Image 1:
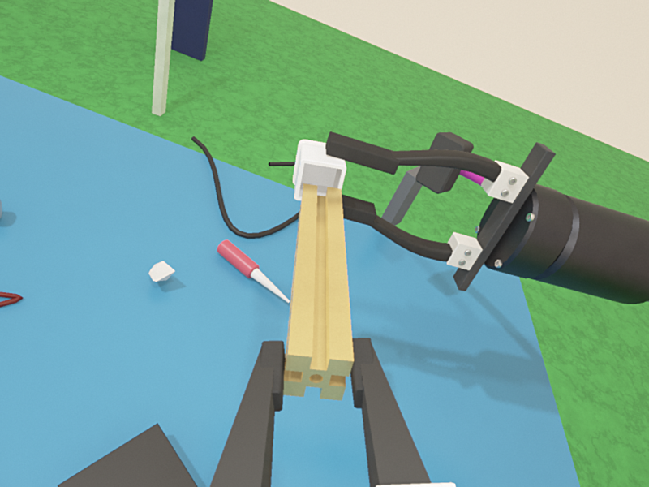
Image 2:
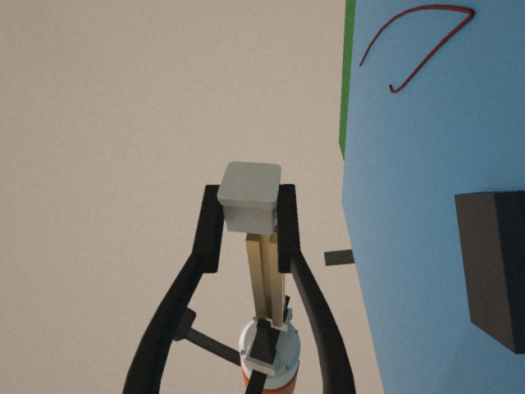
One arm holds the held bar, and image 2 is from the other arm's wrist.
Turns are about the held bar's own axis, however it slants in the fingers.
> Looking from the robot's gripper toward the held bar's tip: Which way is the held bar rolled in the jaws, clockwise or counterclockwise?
Clockwise

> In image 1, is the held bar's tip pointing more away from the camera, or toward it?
Away
